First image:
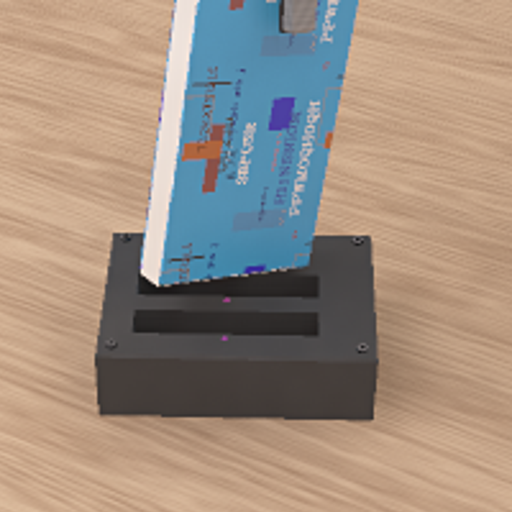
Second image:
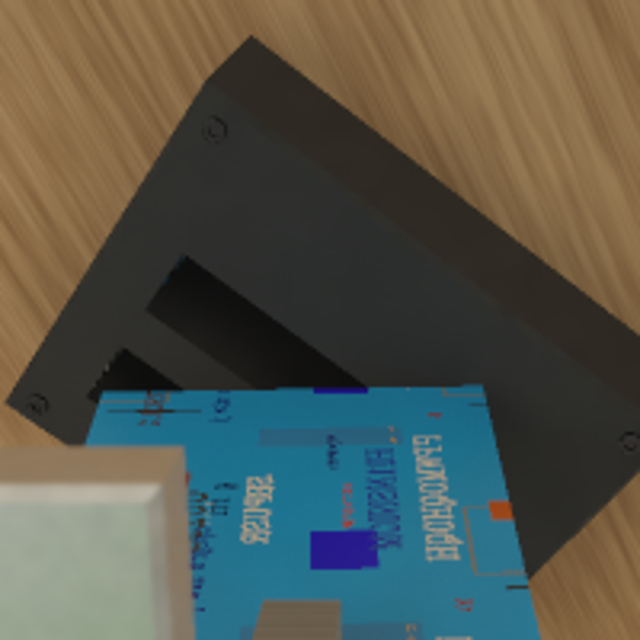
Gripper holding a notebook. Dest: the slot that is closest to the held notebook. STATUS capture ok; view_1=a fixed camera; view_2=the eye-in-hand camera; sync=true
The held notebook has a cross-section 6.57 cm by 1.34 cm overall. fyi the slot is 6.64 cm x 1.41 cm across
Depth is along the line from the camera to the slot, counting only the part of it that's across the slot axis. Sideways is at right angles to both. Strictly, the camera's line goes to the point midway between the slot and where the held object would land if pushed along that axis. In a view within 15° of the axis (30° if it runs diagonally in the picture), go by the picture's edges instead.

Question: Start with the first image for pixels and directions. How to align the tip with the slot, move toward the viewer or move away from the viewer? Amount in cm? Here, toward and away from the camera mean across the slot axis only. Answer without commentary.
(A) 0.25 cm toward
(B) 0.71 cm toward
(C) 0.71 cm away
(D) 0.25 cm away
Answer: D

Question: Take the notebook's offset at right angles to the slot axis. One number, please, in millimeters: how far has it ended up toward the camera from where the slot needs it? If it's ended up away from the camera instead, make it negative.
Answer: +2.5 mm

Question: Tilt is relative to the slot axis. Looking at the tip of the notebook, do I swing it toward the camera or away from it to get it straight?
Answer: Away

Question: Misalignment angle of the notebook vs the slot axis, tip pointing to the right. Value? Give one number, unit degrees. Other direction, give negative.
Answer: -8

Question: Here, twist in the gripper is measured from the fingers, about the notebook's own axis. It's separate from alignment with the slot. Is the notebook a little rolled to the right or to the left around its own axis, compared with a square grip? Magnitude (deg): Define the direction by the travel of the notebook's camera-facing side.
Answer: 0°

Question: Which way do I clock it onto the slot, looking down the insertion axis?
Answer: Clockwise

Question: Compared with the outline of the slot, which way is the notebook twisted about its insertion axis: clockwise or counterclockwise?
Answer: It's twisted counterclockwise.
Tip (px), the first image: (225, 270)
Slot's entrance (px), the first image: (227, 285)
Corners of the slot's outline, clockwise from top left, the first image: (139, 272), (318, 275), (318, 297), (136, 294)
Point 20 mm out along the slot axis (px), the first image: (228, 238)
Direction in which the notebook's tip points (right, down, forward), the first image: [-0.13, 0.82, 0.56]
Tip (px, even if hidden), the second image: (295, 421)
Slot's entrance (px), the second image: (317, 393)
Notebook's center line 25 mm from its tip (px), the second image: (292, 485)
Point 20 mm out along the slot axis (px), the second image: (289, 448)
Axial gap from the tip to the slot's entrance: 0.82 cm
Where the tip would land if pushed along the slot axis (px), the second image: (306, 399)
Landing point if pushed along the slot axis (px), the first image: (225, 289)
